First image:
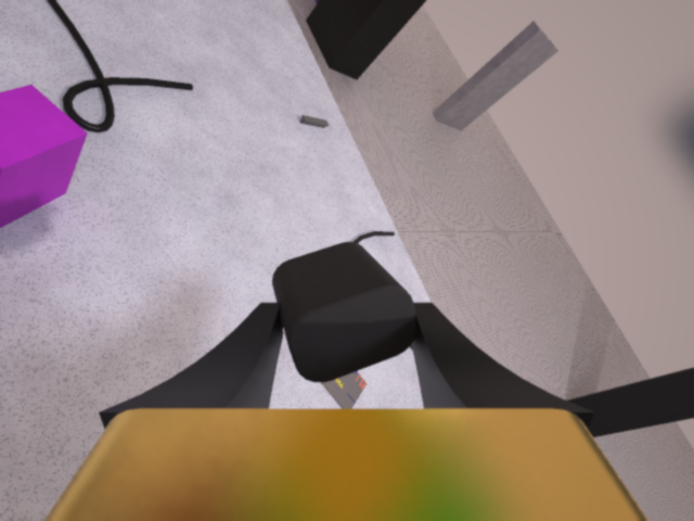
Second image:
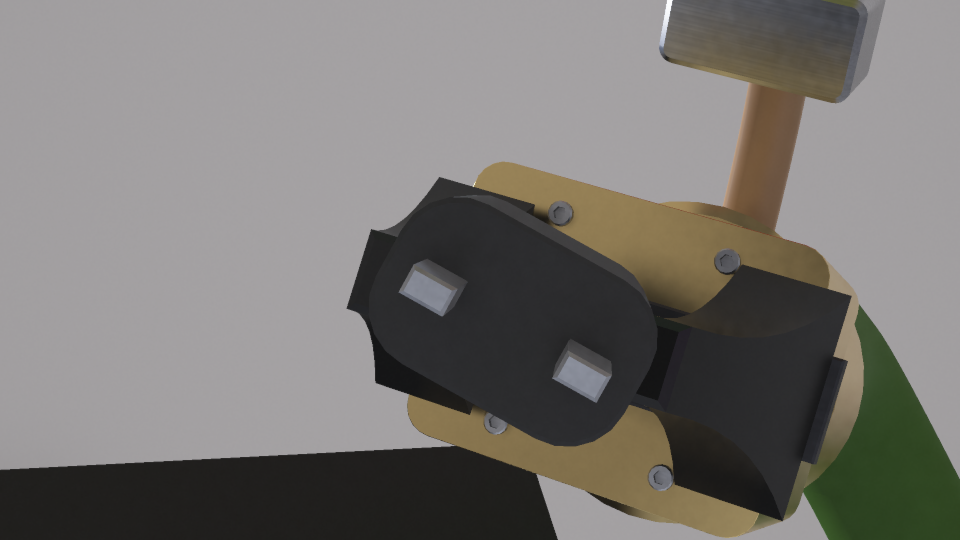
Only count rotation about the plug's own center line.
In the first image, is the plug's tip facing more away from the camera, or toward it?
Away
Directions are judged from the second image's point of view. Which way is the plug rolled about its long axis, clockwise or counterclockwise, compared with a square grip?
Clockwise
